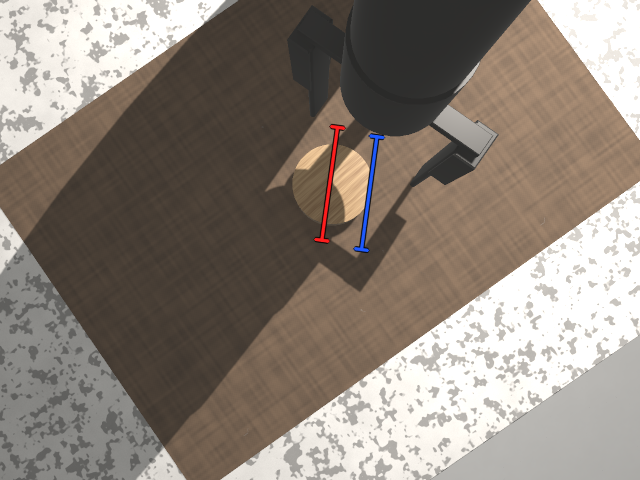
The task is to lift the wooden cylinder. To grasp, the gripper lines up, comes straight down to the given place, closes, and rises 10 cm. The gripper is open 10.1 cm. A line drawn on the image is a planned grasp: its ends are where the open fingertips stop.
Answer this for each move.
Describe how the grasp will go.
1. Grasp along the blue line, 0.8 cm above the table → It slips out as the fingers close.
